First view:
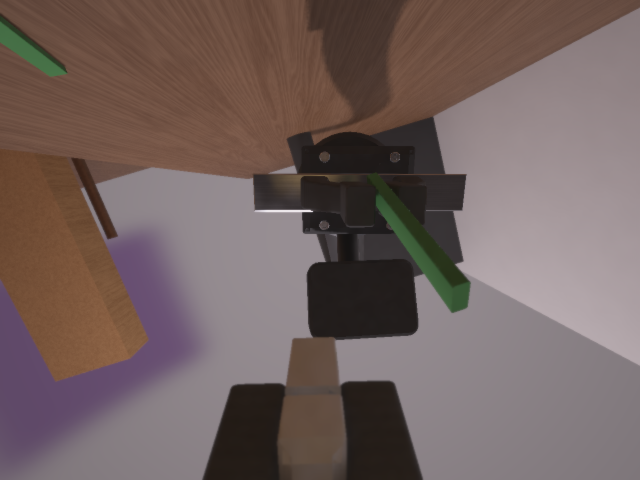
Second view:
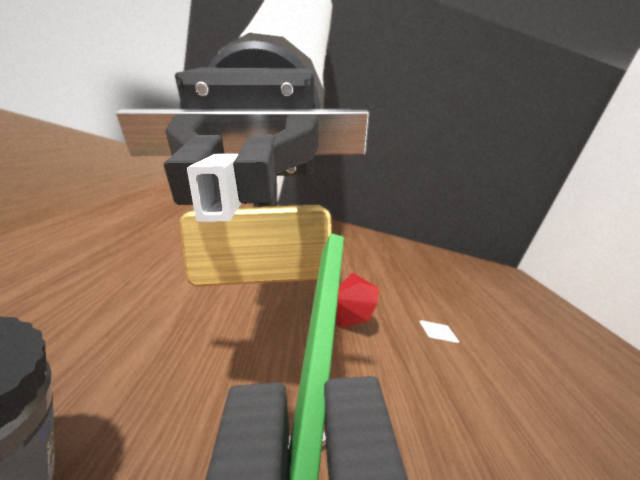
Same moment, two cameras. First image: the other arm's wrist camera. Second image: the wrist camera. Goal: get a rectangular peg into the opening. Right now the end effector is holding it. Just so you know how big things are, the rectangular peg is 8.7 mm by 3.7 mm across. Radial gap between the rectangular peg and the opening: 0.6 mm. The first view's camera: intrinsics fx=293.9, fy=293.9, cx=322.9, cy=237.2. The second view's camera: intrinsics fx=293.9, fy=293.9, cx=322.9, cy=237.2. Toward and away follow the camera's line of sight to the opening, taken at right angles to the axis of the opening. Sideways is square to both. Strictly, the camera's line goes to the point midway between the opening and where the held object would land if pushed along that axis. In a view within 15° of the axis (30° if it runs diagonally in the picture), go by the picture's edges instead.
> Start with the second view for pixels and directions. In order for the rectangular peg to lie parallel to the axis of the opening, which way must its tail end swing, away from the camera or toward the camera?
toward

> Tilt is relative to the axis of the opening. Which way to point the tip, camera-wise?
Away from the camera.

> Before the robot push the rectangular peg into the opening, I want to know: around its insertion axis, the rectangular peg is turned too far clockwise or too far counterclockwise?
Too far clockwise

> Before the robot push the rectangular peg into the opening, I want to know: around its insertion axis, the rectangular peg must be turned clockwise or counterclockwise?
Counterclockwise

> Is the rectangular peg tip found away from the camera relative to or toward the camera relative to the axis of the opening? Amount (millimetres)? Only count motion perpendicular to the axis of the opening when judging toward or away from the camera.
away, 4.4 mm

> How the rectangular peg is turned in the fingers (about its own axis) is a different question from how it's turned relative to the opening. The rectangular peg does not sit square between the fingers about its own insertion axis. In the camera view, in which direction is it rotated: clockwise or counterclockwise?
Clockwise

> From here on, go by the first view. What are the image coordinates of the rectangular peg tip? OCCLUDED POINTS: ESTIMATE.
(460, 298)

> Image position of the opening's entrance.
(314, 367)

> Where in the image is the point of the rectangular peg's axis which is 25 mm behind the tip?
(406, 228)

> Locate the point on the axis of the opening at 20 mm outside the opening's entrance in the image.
(314, 318)

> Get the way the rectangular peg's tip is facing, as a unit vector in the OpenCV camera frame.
[0.21, 0.59, -0.78]

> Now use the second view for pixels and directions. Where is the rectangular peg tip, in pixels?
(332, 246)

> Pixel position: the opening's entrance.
(209, 194)

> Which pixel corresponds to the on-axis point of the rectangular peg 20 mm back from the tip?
(322, 316)

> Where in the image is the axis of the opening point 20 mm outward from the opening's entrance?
(177, 223)

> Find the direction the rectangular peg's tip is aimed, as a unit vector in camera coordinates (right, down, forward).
[0.12, -0.72, 0.68]

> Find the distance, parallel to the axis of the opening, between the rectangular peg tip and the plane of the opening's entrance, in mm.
2.1 mm

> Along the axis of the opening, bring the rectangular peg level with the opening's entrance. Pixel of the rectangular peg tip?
(331, 242)

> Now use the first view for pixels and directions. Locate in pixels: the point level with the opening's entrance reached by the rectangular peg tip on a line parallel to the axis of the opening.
(465, 302)
